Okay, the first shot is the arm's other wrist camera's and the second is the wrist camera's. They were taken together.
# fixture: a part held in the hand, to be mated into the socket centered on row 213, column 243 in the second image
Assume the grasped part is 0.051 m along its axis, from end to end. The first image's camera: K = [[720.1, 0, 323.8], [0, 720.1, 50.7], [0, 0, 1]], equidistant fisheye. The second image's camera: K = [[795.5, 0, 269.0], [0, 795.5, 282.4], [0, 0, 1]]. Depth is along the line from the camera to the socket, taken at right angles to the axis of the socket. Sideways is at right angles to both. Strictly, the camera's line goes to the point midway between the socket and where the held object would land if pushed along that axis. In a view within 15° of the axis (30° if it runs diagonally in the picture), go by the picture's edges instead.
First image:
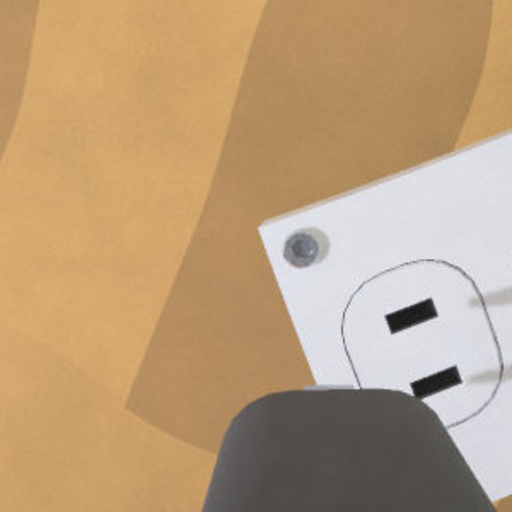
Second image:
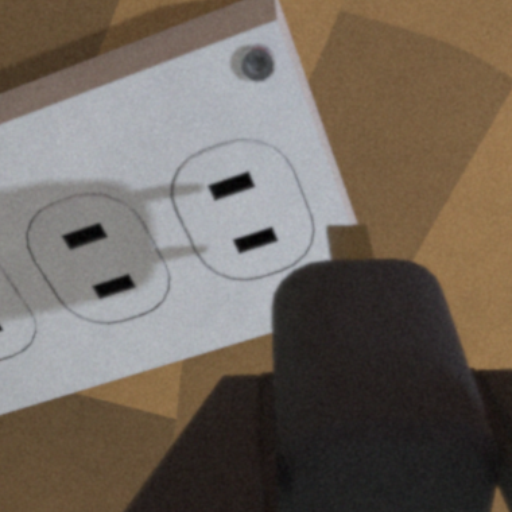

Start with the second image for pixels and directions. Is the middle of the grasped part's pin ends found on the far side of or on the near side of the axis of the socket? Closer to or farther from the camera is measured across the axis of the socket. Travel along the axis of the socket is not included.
near side

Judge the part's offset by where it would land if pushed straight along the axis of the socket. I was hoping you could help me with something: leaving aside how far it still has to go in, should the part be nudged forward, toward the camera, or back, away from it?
back

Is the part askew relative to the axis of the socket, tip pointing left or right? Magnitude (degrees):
0°

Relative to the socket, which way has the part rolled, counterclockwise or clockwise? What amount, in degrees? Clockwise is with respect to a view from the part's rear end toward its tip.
19° clockwise

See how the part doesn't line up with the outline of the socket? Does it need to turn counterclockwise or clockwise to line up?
counterclockwise

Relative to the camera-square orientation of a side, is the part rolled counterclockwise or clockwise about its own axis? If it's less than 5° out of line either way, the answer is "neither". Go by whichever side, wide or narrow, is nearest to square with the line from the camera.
clockwise
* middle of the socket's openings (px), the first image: (424, 350)
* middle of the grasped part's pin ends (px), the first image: (329, 434)
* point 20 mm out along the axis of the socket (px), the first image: (448, 382)
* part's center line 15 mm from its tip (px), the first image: (334, 478)
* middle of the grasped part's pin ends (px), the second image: (344, 261)
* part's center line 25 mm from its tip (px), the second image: (361, 360)
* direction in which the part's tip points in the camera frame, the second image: [-0.02, -0.56, 0.83]
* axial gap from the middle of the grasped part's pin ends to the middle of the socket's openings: 25.6 mm
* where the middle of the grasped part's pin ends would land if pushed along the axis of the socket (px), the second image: (331, 188)
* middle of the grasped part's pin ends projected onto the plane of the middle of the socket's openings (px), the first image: (322, 382)

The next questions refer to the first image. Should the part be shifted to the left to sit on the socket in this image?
No

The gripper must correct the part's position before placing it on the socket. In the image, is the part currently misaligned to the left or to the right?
To the left
